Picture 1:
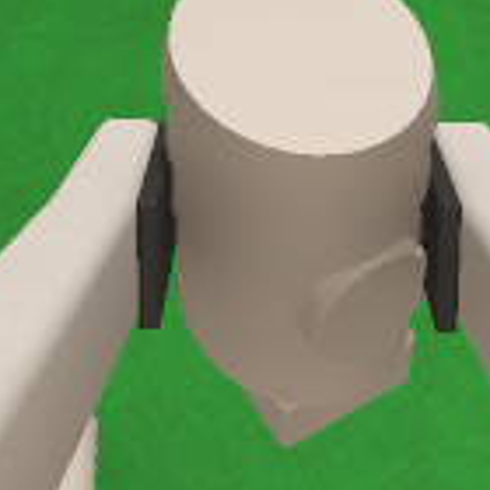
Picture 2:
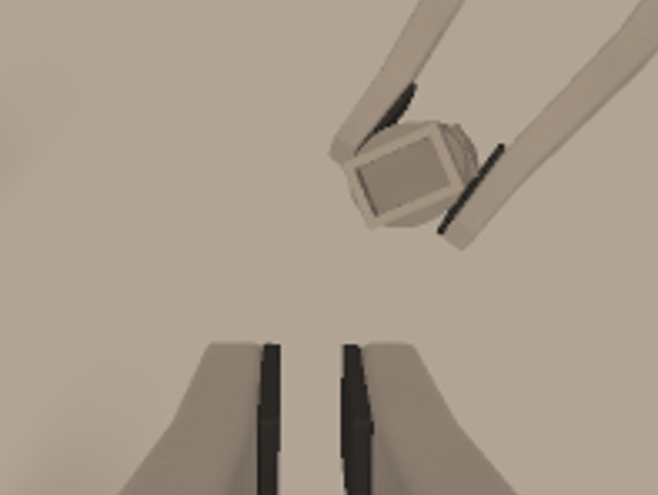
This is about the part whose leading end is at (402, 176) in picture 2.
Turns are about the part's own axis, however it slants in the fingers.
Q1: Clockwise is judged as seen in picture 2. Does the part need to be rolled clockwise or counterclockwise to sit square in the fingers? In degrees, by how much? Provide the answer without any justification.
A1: Counterclockwise, 32°
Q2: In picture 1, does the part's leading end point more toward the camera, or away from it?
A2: Away
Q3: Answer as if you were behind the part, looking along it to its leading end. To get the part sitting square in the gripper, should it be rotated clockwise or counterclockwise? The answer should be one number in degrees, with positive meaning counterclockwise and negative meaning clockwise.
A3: -32
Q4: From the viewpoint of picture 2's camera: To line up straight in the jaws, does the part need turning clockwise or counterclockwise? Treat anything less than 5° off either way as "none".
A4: Counterclockwise
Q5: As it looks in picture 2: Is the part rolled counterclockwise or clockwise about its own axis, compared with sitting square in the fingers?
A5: Clockwise
